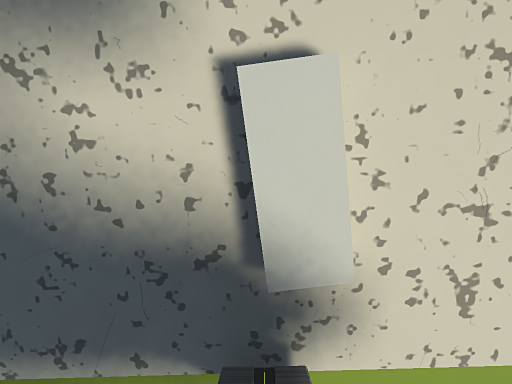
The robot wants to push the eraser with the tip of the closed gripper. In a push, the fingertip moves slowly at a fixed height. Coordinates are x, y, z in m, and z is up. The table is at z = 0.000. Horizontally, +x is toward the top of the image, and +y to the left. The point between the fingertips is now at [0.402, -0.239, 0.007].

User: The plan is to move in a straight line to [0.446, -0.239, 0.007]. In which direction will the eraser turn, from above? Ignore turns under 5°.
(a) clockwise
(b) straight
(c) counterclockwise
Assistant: a

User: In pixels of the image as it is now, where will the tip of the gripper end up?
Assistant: [266, 232]

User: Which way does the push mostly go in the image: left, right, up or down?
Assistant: up

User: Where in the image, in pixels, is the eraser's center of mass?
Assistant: [297, 177]
